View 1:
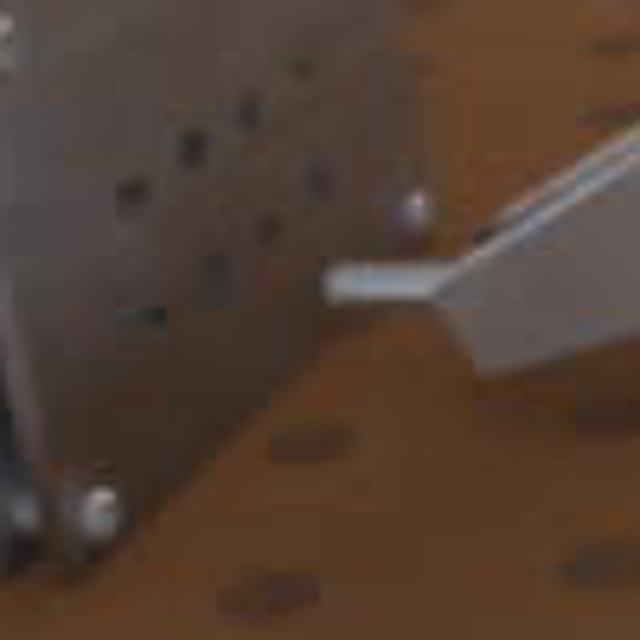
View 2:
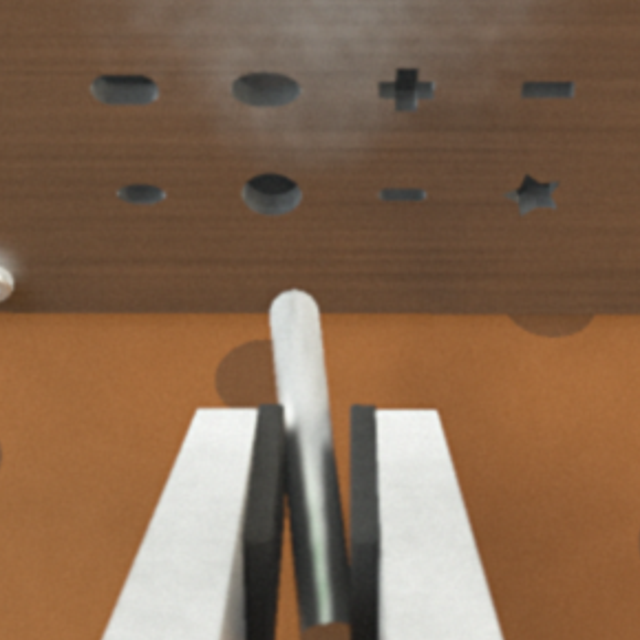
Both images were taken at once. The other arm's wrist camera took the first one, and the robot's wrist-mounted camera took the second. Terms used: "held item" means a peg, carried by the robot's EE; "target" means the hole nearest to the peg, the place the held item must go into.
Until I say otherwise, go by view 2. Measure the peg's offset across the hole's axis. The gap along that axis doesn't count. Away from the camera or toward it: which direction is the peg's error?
Away from the camera.

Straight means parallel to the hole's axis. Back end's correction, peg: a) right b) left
b

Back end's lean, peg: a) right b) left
a

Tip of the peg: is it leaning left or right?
Left.

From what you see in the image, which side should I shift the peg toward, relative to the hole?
The left

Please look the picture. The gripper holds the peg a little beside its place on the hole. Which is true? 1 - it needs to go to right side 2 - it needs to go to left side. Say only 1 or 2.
2
